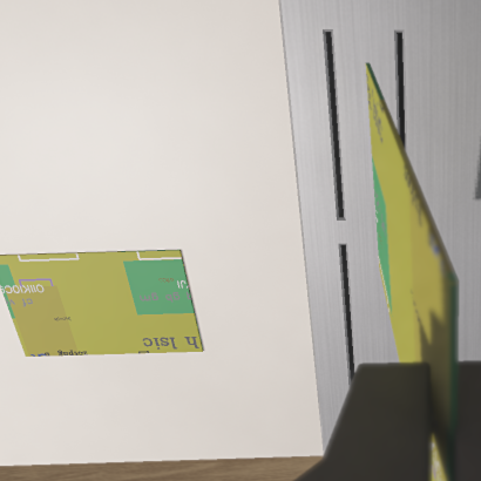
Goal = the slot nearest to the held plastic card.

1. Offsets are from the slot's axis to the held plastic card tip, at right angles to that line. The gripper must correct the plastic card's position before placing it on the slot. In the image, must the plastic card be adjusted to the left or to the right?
To the right
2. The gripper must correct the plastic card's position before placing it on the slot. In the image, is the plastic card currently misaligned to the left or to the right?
To the left
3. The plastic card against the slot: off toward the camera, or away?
away
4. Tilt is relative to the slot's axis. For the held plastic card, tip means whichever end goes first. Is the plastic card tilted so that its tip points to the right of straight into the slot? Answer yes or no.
no
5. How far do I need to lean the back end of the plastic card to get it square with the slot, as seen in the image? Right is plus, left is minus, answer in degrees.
-14°
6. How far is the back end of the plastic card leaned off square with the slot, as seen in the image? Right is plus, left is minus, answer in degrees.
14°
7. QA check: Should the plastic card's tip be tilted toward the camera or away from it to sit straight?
The tip should be tilted 2° away from the camera.
